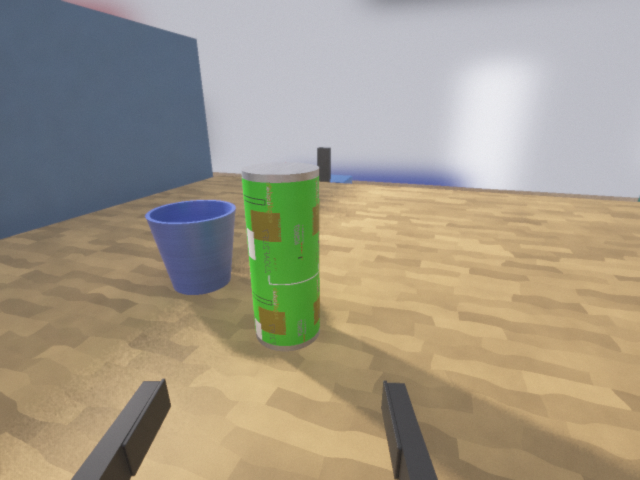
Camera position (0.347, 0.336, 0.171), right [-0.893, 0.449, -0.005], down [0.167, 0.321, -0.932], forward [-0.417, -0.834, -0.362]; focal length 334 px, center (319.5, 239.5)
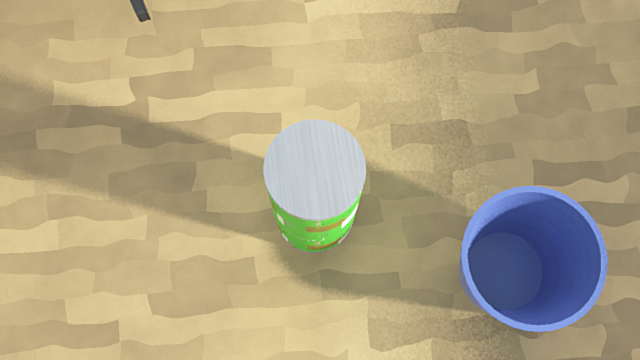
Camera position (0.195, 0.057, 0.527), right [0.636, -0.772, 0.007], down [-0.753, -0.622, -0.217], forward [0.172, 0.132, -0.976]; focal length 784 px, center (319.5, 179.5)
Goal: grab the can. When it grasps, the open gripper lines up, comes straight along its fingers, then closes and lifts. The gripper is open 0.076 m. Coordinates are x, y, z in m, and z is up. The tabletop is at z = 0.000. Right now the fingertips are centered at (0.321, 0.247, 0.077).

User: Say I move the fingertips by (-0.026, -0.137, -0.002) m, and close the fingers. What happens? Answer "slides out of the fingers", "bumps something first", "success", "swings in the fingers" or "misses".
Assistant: bumps something first
